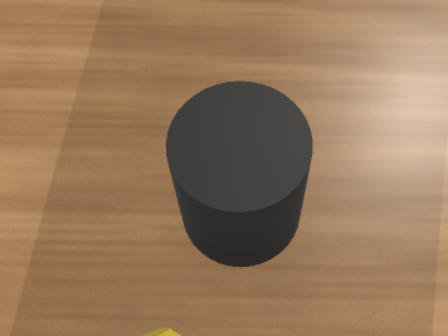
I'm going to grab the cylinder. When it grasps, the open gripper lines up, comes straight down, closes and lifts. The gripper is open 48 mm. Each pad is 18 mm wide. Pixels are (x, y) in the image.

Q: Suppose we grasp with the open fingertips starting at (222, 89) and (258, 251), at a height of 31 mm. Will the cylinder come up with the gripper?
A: Yes
